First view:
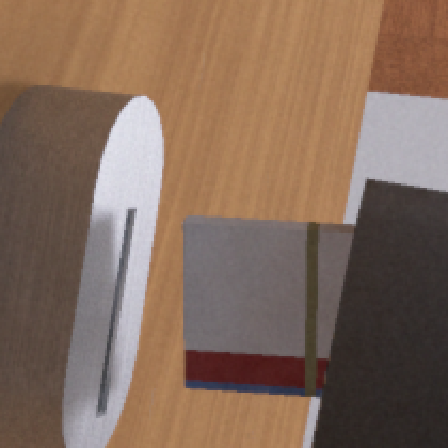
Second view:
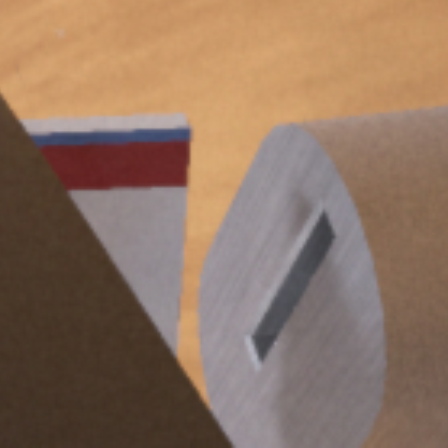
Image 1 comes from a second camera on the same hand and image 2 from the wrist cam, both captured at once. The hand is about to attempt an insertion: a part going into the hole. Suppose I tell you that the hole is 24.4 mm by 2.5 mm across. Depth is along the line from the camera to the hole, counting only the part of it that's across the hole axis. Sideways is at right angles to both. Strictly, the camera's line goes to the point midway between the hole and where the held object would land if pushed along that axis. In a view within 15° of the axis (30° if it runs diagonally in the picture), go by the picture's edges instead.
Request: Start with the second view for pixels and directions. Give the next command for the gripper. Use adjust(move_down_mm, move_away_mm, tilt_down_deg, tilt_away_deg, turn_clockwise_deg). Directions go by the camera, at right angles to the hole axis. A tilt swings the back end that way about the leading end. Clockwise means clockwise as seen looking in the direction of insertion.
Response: adjust(4.9, -3.7, 4, -6, 27)
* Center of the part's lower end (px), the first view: [185, 302]
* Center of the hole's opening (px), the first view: [116, 310]
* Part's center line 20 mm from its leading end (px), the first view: [336, 311]
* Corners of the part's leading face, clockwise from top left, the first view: [185, 214], [187, 378], [184, 388], [182, 222]
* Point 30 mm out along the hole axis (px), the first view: [346, 343]
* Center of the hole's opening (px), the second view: [286, 289]
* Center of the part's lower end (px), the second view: [181, 240]
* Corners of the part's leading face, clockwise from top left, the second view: [186, 113], [192, 127], [177, 363], [171, 346]
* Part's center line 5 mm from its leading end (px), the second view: [124, 242]
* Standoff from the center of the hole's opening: 7.1 mm
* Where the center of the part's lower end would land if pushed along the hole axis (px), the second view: [258, 230]
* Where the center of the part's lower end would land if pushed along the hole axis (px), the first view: [134, 295]
